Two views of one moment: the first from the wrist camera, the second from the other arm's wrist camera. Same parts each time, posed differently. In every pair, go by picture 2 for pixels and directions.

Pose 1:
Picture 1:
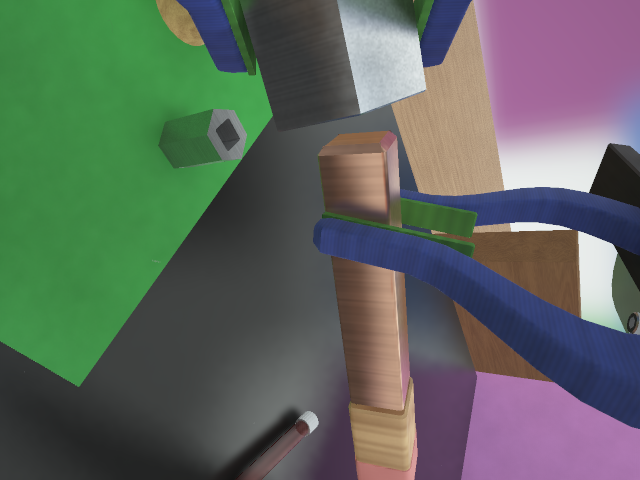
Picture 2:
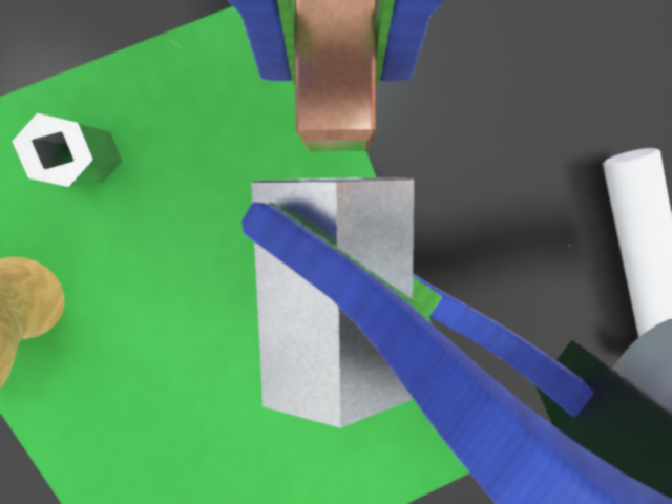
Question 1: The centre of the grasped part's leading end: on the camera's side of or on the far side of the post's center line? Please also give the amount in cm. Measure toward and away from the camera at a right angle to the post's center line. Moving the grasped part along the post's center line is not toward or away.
Far side, 0.22 cm

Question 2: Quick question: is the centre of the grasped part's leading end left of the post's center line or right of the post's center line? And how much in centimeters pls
Left, 0.10 cm

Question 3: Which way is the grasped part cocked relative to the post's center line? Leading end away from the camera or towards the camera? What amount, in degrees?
Towards, 7°
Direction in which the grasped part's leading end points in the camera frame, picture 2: [-0.02, -0.98, -0.18]
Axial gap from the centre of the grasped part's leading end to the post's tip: 0.53 cm

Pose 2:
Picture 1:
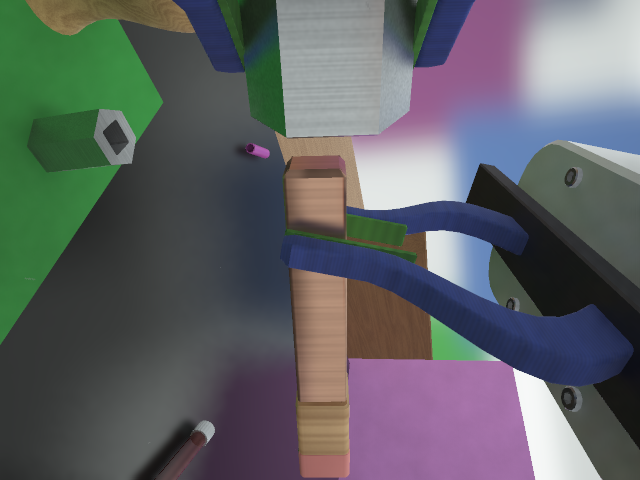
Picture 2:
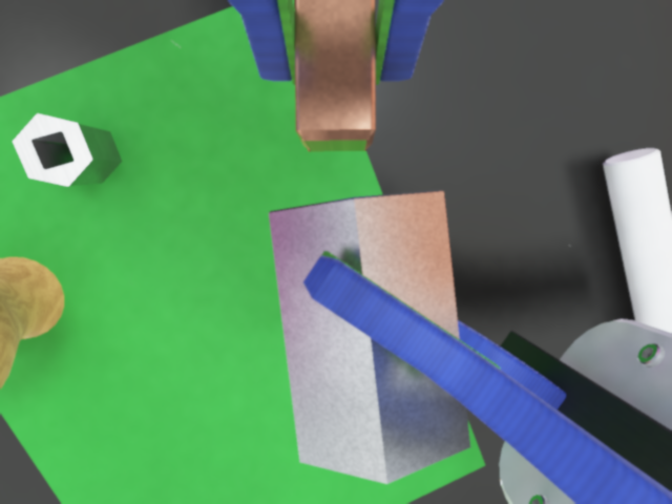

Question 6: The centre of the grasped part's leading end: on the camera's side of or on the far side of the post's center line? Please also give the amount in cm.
Camera's side, 0.33 cm

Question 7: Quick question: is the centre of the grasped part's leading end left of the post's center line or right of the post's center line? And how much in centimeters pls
Right, 0.31 cm

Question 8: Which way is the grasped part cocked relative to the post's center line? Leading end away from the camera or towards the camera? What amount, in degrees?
0°
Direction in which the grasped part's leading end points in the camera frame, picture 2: [-0.12, -0.99, -0.05]
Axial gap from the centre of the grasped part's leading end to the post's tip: 0.99 cm

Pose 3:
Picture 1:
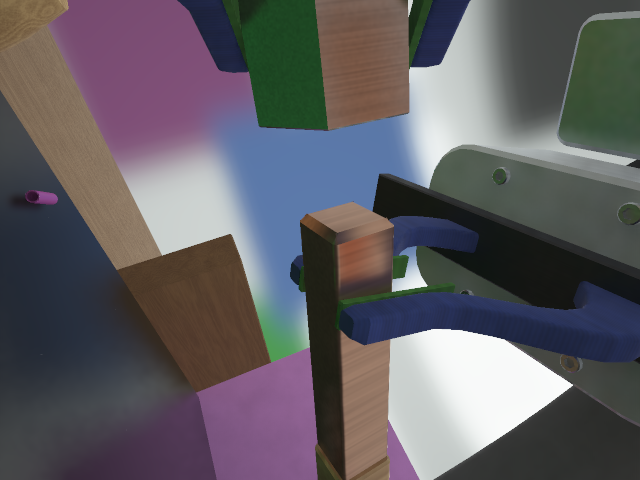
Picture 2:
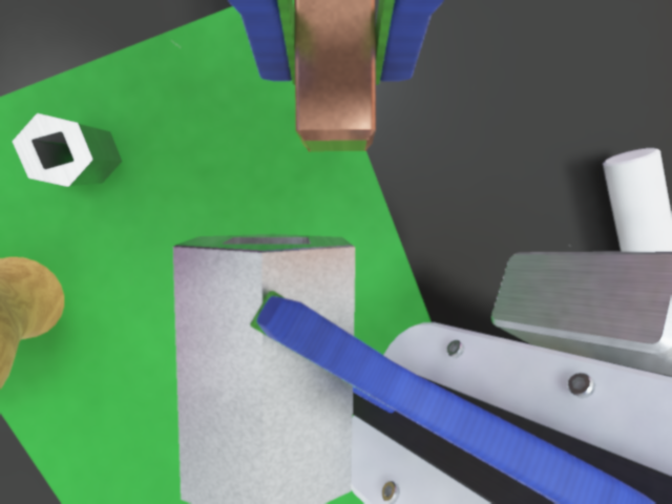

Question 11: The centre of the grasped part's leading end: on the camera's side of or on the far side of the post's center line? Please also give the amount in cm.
Camera's side, 0.44 cm

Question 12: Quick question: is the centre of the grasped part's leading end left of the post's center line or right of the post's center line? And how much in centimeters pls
Left, 1.14 cm

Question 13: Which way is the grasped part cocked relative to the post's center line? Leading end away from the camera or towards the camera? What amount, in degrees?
Towards, 4°
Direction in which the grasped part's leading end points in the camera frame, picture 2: [0.01, -0.99, -0.11]
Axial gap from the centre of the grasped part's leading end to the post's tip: 1.59 cm

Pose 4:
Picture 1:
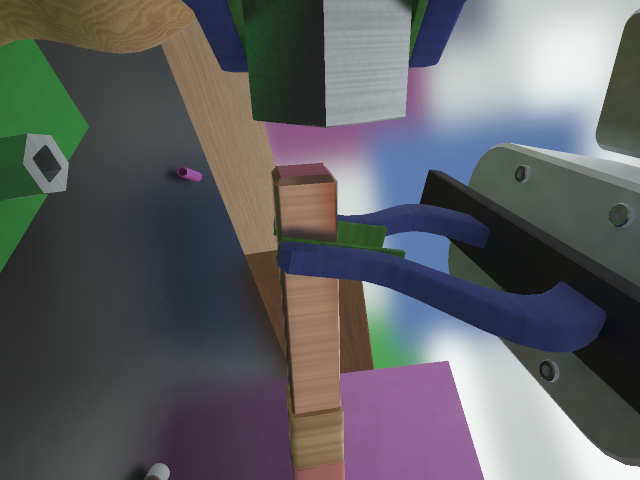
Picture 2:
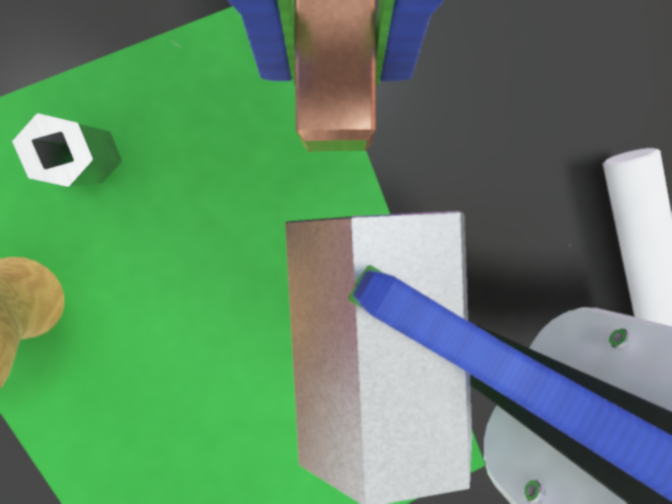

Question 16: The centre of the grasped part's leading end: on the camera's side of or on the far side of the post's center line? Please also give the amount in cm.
Camera's side, 0.47 cm

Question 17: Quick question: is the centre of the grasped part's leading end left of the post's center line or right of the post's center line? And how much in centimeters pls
Right, 0.68 cm

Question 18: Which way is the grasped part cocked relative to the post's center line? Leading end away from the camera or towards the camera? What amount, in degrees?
0°
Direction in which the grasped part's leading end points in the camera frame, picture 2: [-0.05, -1.00, -0.06]
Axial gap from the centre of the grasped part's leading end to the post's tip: 1.22 cm

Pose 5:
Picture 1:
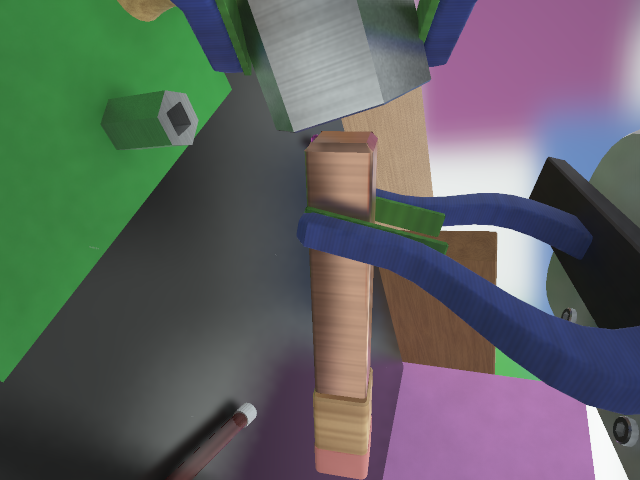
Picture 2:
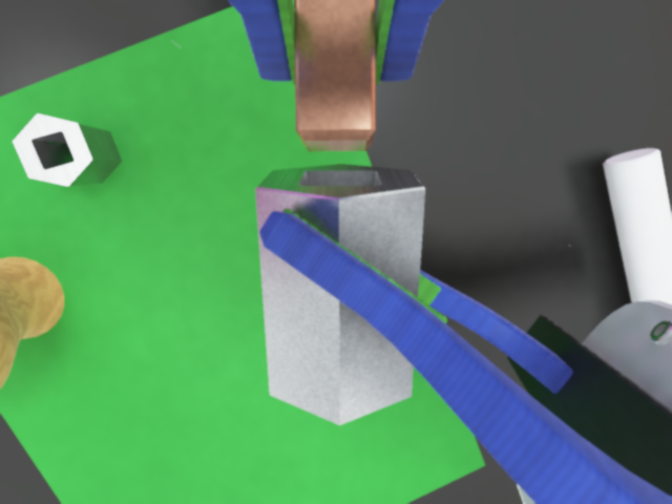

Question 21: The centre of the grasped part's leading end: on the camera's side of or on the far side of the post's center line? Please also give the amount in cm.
Camera's side, 0.14 cm

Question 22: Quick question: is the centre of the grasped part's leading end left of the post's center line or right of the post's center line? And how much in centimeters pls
Right, 0.06 cm

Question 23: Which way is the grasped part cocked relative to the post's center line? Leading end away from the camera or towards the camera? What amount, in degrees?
Towards, 17°
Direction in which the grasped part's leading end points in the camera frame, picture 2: [0.00, -0.94, -0.35]
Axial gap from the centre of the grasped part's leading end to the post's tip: 0.55 cm

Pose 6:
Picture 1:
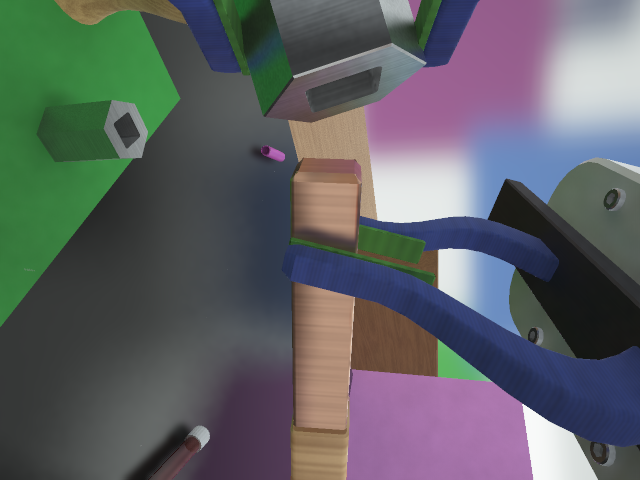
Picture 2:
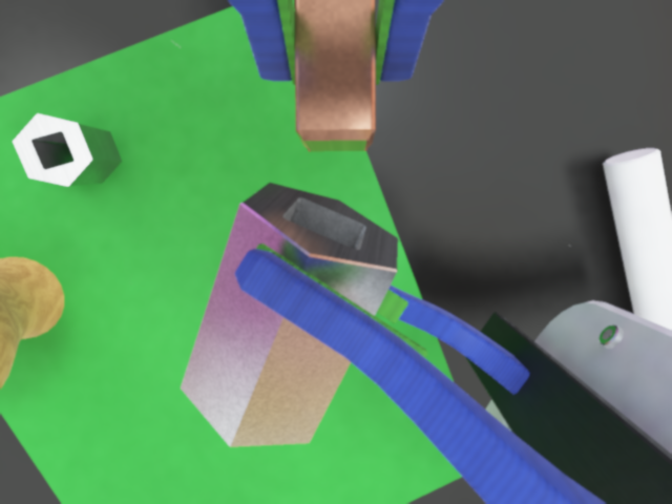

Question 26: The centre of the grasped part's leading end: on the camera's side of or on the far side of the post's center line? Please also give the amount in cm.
Camera's side, 0.24 cm

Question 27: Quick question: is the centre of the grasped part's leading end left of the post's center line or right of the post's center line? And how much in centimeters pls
Left, 0.17 cm

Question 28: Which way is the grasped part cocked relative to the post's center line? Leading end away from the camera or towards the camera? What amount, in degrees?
Towards, 22°
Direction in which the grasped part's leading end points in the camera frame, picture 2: [0.37, -0.84, -0.39]
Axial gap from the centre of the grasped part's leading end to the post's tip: 1.29 cm
